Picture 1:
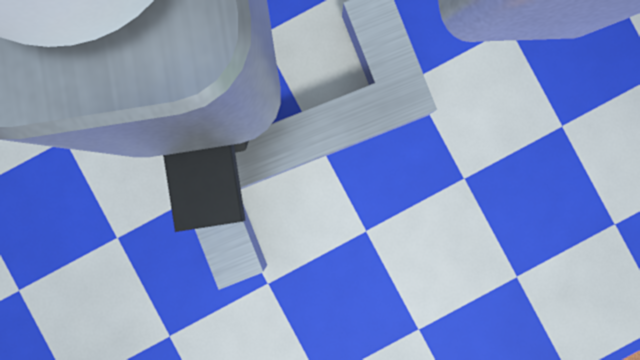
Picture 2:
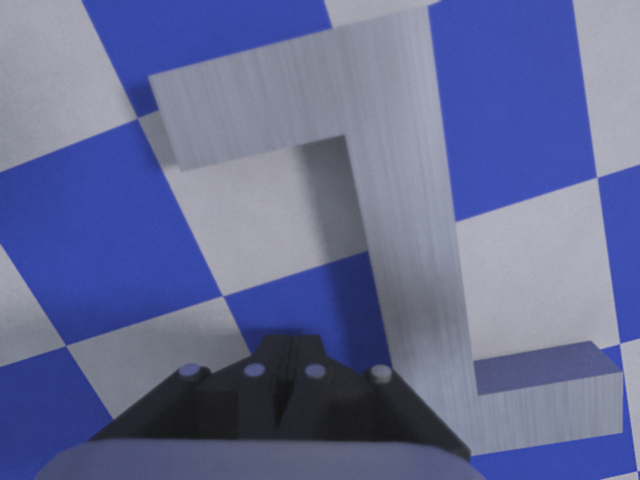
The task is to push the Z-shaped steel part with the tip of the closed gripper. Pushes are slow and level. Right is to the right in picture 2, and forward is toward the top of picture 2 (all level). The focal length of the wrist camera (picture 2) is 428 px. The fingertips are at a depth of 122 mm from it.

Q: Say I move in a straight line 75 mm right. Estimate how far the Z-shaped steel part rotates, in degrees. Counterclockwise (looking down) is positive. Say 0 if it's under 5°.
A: 42

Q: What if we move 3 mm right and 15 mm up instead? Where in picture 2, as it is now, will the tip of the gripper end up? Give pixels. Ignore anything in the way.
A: (302, 408)

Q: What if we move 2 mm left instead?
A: (288, 368)
